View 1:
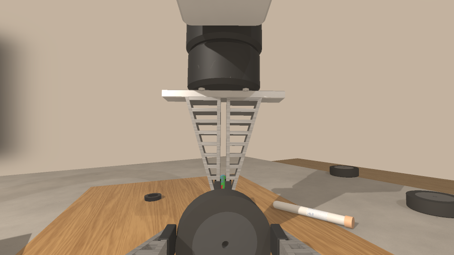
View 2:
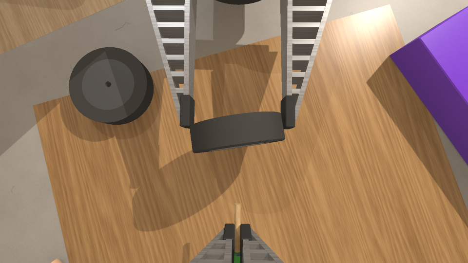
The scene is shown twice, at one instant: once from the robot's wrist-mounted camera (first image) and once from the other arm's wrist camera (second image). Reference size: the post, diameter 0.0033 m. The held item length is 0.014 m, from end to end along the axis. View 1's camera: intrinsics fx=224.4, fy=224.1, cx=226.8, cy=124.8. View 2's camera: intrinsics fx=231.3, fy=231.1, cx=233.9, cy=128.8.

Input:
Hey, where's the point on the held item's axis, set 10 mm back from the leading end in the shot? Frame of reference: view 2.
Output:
(236, 129)
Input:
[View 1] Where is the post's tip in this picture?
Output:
(222, 210)
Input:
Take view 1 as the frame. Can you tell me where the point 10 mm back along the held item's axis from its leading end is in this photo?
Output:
(224, 240)
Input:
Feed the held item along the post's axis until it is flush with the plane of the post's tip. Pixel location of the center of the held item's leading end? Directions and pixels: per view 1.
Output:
(222, 212)
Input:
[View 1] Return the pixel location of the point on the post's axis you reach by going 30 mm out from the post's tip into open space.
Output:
(222, 230)
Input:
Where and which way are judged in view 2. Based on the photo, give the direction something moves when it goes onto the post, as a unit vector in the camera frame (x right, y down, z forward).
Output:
[-0.01, 0.99, -0.10]
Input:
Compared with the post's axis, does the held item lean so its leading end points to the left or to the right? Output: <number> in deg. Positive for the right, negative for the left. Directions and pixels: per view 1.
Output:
-9
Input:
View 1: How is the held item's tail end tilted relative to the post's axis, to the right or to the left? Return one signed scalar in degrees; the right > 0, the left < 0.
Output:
9
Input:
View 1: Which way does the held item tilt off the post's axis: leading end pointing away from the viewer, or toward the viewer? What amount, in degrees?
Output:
0 deg
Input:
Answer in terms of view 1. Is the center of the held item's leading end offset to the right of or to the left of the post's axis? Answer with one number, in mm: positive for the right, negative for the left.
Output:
-0.5
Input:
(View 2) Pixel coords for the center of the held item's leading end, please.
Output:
(239, 146)
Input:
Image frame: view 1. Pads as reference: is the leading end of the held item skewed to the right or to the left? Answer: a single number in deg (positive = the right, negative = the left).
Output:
-9
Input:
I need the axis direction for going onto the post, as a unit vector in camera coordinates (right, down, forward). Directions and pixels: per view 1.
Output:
[-0.02, 0.01, 1.00]
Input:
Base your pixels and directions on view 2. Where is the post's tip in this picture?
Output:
(237, 203)
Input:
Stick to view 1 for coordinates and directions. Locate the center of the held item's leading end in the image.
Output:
(221, 232)
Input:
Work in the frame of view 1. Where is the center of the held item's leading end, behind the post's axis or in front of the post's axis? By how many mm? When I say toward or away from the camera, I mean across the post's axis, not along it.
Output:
behind, 0.9 mm
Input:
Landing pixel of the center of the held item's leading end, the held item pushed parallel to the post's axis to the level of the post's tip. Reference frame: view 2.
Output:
(238, 203)
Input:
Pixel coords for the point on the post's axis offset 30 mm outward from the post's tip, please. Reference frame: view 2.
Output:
(238, 147)
